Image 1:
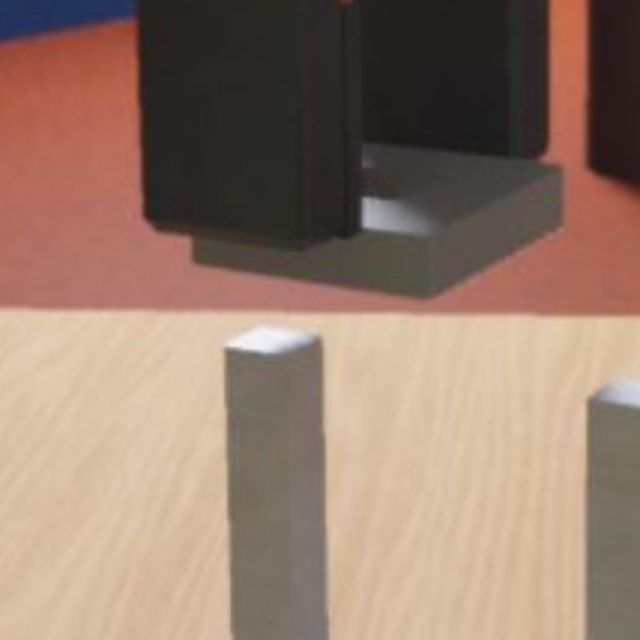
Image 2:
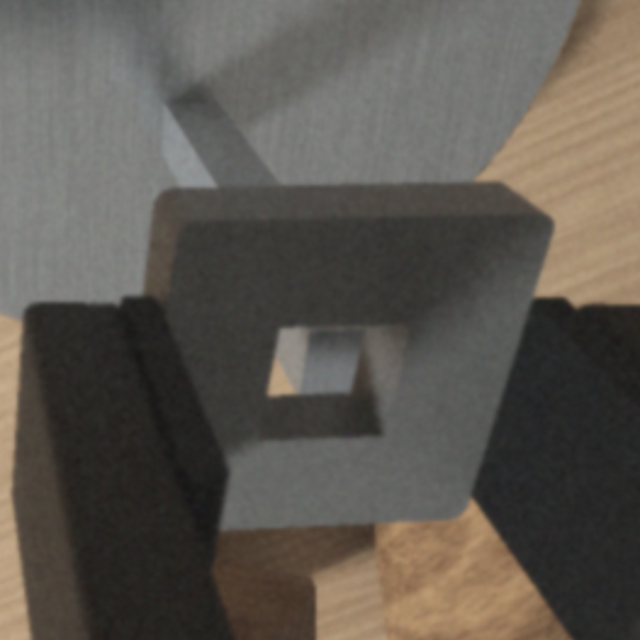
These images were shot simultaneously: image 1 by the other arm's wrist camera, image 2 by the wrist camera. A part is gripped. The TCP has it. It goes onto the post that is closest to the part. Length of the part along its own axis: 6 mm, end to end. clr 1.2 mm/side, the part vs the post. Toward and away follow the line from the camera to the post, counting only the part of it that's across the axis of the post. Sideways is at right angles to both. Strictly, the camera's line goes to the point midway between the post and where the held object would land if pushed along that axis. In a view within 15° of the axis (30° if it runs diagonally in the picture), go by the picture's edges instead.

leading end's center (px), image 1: (380, 245)
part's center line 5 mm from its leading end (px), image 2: (330, 379)
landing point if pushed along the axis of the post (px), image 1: (381, 332)
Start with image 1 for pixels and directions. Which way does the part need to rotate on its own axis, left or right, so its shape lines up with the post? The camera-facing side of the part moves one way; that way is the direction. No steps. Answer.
right
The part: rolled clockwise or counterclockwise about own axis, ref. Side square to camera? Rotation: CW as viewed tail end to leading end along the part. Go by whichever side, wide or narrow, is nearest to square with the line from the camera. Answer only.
clockwise
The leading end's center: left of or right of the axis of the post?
right
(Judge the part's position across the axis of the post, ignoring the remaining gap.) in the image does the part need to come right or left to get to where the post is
left
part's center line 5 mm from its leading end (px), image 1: (378, 189)
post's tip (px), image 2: (343, 364)
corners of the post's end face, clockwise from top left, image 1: (223, 345), (261, 327), (323, 336), (286, 354)
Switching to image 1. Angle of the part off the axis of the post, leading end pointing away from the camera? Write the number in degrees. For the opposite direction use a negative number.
3
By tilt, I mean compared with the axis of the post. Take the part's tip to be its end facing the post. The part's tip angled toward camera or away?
away
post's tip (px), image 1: (273, 340)
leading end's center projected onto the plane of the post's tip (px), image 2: (270, 290)
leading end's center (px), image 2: (302, 341)
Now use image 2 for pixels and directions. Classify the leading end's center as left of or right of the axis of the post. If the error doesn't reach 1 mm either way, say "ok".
left
